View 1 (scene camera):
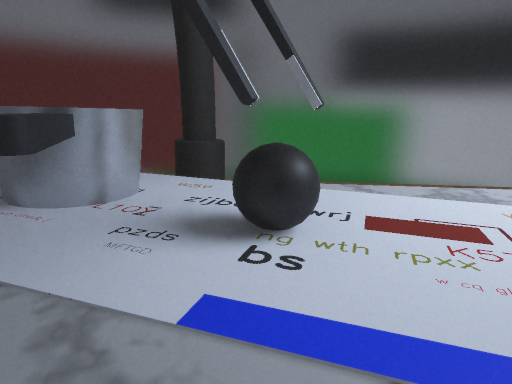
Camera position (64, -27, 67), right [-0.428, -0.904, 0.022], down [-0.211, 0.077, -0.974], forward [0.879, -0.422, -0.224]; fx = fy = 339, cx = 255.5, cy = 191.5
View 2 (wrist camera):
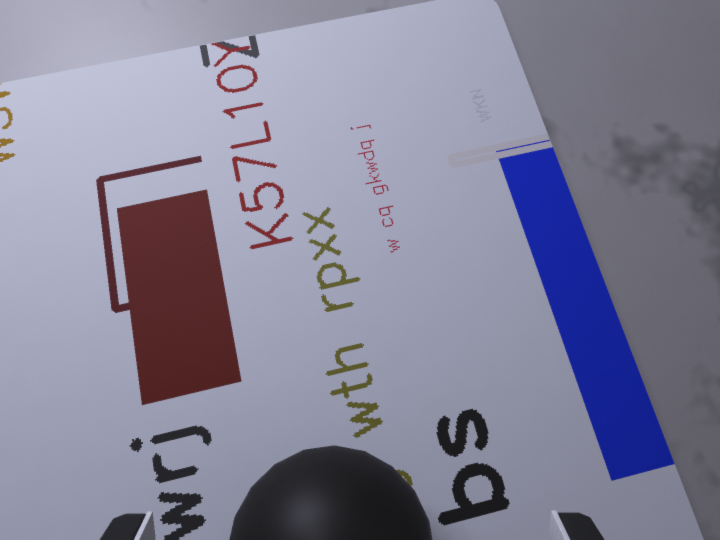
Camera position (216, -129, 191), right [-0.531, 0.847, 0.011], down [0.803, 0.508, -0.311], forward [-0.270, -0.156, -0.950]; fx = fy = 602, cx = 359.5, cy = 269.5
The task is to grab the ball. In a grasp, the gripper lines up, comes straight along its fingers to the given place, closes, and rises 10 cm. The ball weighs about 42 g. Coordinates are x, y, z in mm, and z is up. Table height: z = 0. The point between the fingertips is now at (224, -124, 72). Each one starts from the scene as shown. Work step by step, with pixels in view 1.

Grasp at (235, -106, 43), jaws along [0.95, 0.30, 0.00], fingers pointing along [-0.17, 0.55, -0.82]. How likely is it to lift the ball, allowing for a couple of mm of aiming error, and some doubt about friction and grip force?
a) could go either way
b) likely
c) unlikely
Open fingertips: (212, 151) and (300, 166)
Their height above the table: 43 mm
Way in: clear.
The fingers overlap it by 10 mm from their tips.
They meet a corner or a slope.
That's too steep for friction to hold.
Answer: c

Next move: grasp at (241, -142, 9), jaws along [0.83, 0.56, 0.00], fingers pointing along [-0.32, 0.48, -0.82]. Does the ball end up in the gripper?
Open fingertips: (249, 199) and (353, 217)
Their height above the table: 9 mm
Way in: clear.
The fingers overlap it by 16 mm from their tips.
They only catch its edge, so the first finger pushes it aside.
Answer: No
